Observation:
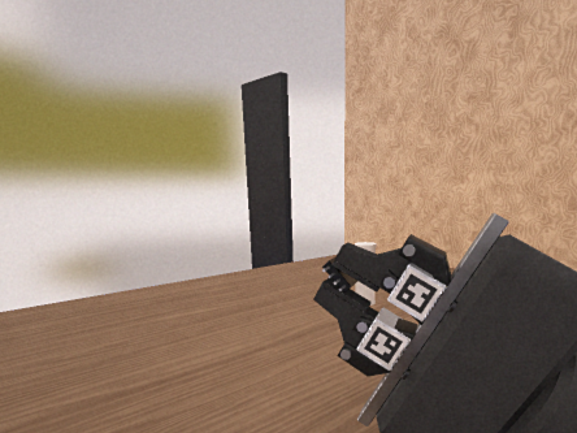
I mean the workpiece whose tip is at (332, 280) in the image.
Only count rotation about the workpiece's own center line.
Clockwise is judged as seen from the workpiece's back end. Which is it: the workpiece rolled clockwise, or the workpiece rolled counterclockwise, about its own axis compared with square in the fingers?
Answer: counterclockwise
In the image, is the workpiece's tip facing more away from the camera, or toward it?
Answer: toward
